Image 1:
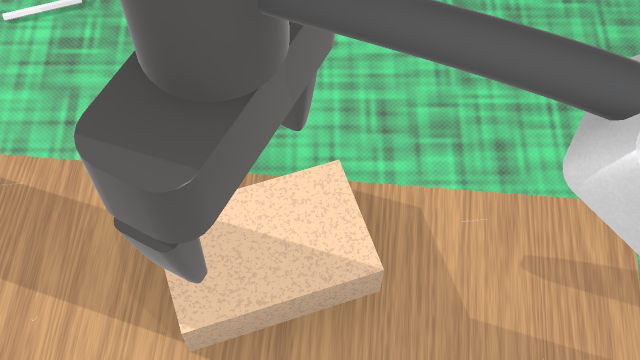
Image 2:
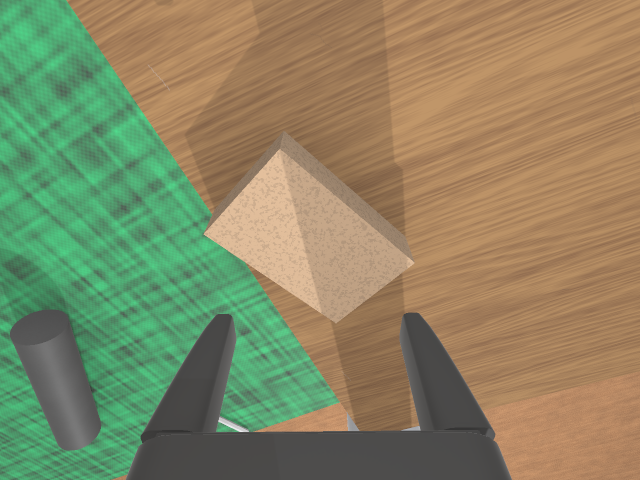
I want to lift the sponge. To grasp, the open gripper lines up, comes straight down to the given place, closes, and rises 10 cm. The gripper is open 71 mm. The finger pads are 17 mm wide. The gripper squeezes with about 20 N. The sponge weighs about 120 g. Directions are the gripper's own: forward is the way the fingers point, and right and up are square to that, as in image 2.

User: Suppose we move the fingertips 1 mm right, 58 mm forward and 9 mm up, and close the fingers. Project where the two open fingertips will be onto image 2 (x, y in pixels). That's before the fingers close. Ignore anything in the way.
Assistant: (253, 236) and (384, 236)

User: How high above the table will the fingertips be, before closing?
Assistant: 15 mm

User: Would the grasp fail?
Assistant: Yes

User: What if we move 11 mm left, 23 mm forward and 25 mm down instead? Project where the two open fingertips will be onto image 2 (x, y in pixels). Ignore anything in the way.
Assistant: (227, 329) and (365, 328)

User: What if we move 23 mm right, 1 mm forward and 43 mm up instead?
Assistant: (282, 242) and (474, 241)

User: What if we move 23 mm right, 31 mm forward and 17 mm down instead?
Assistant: (292, 305) and (429, 304)

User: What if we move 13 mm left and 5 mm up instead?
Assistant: (201, 320) and (370, 318)
